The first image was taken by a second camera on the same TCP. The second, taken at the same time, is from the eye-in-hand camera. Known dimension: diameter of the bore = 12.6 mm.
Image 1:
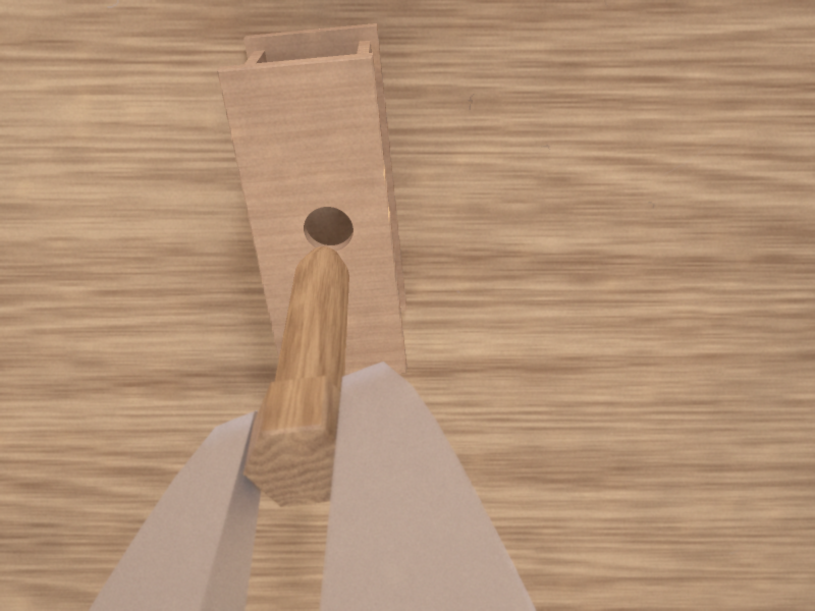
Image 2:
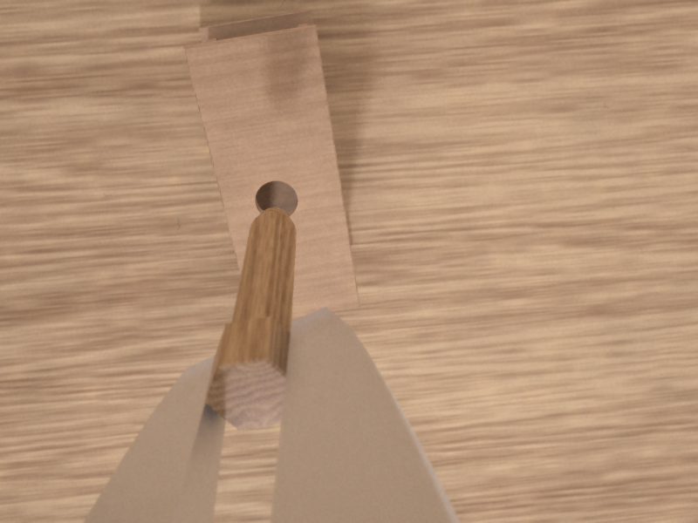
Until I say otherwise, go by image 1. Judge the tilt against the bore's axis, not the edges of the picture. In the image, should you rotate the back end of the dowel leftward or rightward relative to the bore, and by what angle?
Leftward, 2°
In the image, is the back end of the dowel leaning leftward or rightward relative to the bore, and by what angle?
Rightward, 2°
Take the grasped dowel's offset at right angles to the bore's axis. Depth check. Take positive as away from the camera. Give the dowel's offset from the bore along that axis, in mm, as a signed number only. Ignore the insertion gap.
+0.7
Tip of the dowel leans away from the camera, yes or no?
Yes
